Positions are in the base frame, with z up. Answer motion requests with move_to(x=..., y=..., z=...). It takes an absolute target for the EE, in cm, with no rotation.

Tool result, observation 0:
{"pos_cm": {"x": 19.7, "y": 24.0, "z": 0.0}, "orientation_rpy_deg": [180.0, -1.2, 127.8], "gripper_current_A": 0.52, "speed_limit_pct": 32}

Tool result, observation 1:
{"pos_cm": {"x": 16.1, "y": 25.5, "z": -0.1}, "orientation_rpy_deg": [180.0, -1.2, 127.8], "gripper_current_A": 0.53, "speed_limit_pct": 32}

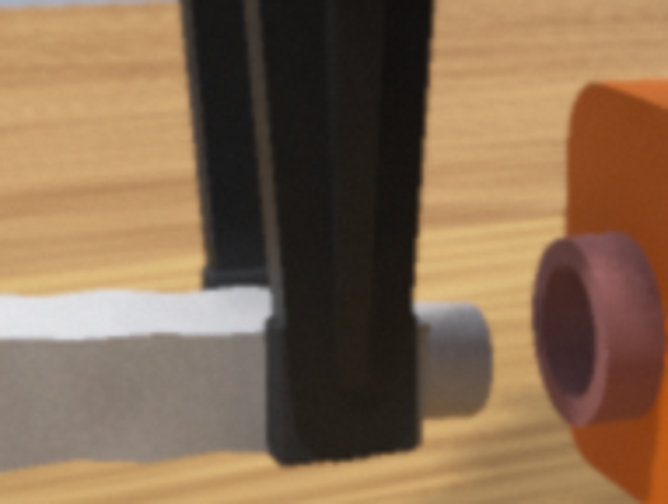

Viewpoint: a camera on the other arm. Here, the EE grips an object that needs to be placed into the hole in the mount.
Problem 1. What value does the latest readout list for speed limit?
32%
